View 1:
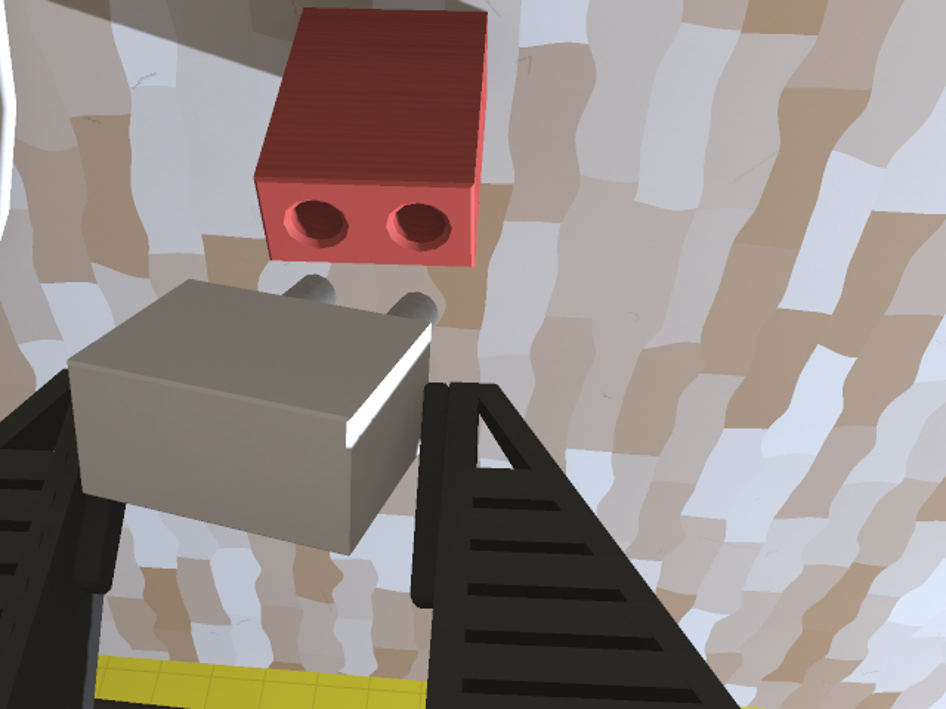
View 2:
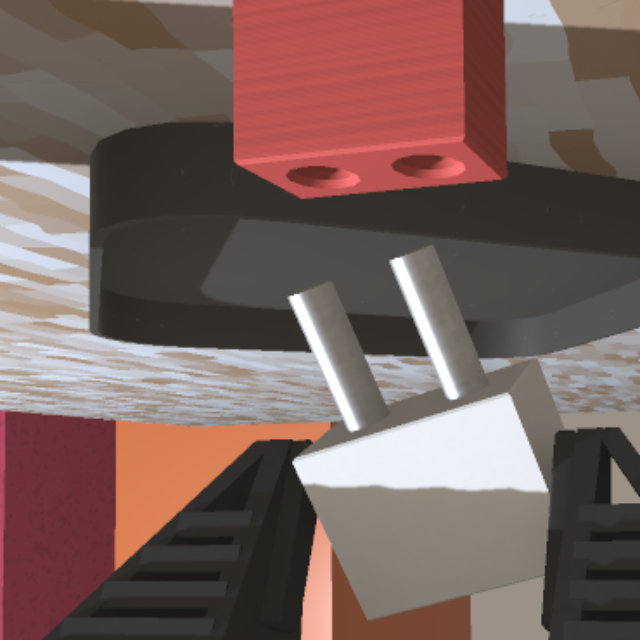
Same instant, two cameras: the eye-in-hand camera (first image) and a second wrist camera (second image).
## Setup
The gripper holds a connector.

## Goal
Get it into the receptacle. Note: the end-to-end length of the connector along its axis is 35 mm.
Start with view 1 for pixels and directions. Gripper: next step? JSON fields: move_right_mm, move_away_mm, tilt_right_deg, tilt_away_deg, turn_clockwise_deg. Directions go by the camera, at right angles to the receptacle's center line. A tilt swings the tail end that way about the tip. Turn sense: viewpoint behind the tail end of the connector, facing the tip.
{"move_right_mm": -1.3, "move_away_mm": -1.5, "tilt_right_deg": 18, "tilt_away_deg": 20, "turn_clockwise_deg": 0}

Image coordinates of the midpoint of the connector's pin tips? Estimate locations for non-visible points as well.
[366, 302]

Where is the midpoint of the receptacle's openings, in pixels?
[367, 225]

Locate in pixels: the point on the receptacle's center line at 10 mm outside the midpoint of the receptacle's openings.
[356, 286]

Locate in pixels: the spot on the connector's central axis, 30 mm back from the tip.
[237, 428]

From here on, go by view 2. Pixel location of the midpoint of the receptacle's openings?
[375, 172]

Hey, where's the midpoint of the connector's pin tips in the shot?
[359, 270]

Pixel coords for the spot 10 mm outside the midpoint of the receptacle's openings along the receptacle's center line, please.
[376, 266]

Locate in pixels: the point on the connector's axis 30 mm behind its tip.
[468, 525]

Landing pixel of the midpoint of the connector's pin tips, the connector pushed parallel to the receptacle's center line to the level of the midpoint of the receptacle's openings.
[358, 168]

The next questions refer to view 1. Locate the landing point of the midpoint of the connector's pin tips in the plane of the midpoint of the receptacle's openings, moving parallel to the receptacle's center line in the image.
[377, 237]

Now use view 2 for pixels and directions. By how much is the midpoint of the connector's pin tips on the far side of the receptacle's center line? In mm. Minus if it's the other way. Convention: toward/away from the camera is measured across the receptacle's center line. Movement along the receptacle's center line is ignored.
-1.1

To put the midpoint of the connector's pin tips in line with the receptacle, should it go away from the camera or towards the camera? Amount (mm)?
away, 1.1 mm
